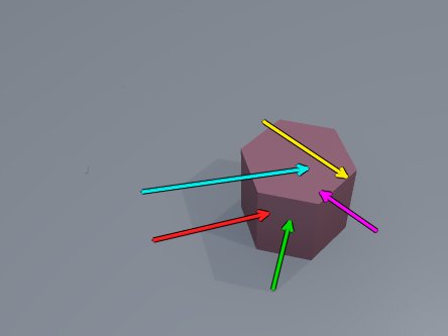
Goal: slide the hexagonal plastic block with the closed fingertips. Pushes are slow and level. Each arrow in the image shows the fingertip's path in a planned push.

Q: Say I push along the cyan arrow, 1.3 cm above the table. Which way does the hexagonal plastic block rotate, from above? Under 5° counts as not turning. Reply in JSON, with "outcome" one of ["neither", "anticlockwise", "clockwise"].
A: {"outcome": "clockwise"}
